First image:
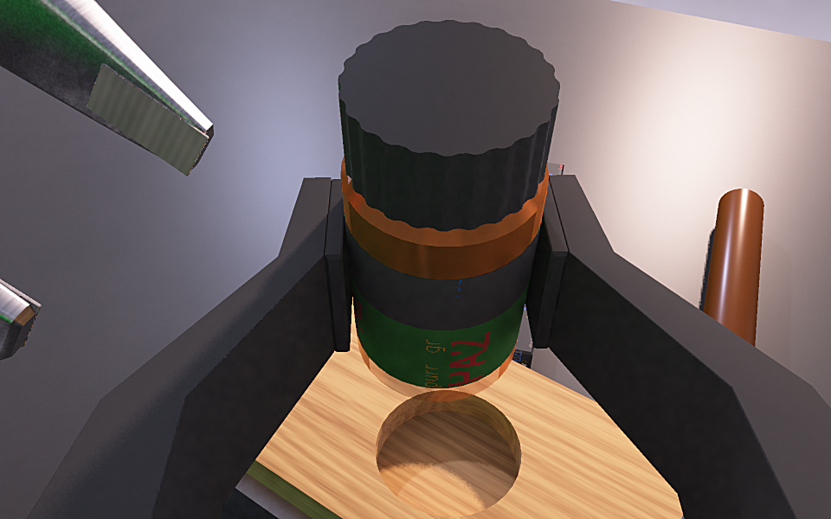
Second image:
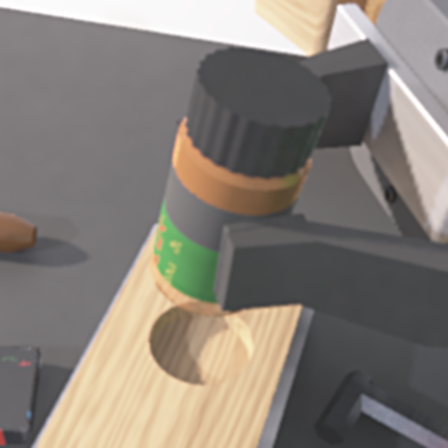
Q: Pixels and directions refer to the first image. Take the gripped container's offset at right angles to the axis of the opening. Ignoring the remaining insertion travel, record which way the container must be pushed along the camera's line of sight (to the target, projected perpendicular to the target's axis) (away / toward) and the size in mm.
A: Toward, 2 mm
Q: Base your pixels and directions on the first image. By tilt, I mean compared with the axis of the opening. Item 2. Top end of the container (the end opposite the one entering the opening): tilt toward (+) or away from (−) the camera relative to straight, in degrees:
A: 8°
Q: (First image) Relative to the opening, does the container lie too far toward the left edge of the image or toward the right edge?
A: It lies too far toward the left edge.
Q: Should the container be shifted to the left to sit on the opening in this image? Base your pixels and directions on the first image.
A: No
